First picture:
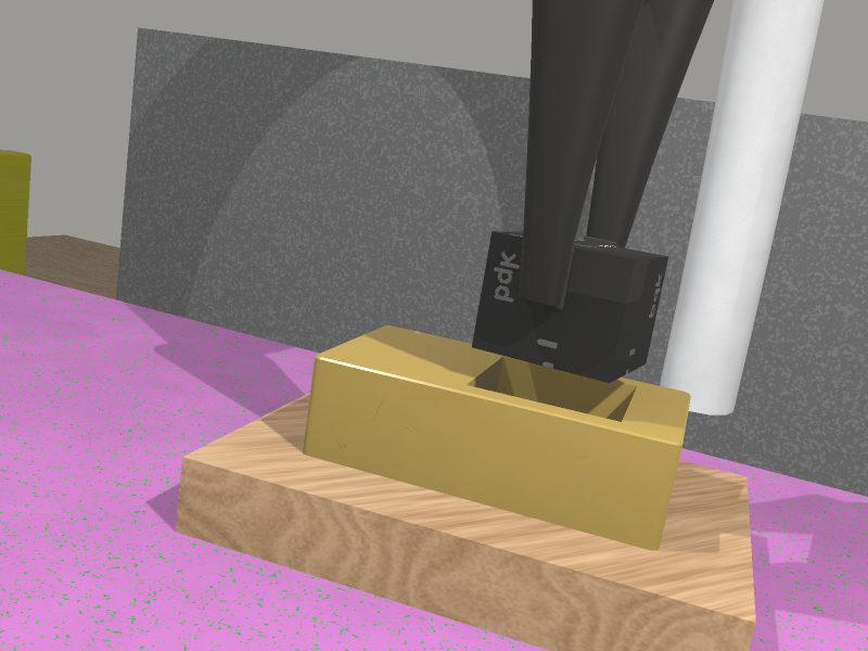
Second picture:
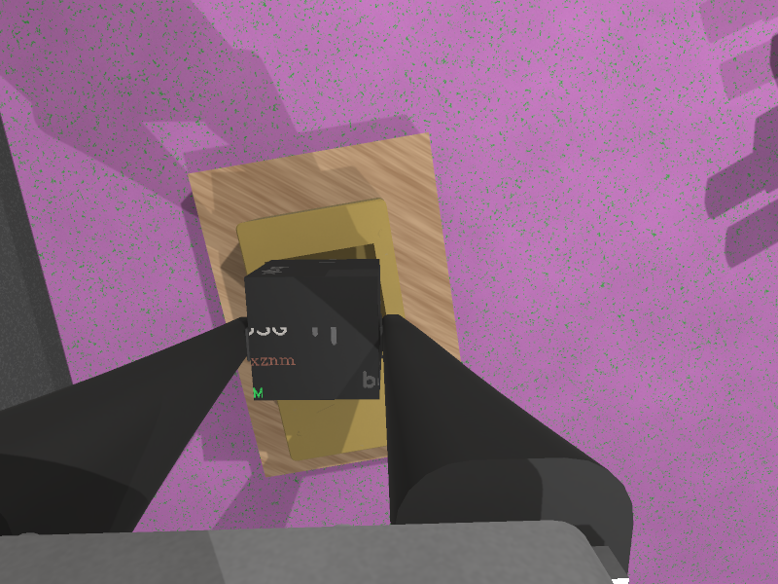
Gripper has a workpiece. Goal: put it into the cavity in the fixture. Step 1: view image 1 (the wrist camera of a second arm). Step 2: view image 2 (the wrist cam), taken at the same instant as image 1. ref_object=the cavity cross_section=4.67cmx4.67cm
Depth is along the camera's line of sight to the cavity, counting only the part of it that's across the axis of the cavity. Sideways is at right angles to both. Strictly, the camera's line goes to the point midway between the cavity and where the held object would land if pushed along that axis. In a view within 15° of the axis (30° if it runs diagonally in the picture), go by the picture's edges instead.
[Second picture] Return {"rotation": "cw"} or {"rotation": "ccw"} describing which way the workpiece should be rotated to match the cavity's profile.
{"rotation": "ccw"}
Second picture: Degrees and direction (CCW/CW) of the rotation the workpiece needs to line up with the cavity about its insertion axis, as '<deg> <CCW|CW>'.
9 CCW
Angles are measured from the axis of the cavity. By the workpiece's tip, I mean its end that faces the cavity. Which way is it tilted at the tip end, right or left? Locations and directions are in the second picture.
right
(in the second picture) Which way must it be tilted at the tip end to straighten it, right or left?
left
